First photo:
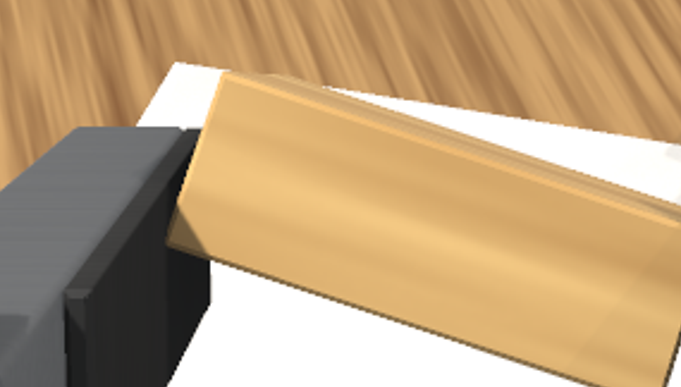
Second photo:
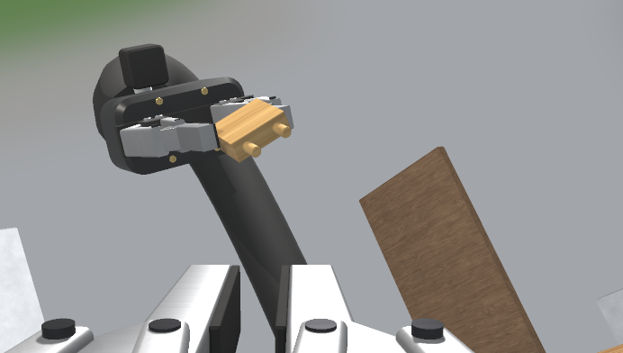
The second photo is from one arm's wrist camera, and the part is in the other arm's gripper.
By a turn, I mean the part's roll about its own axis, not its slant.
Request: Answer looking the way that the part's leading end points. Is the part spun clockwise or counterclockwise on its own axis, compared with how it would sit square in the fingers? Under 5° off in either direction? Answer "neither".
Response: Clockwise
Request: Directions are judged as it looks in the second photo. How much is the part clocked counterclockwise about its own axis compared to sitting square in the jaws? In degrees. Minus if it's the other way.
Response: 18.2
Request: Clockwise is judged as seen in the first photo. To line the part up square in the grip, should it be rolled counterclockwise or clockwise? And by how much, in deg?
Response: Counterclockwise, 18.2°
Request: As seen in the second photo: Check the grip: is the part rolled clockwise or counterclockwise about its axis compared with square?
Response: Counterclockwise
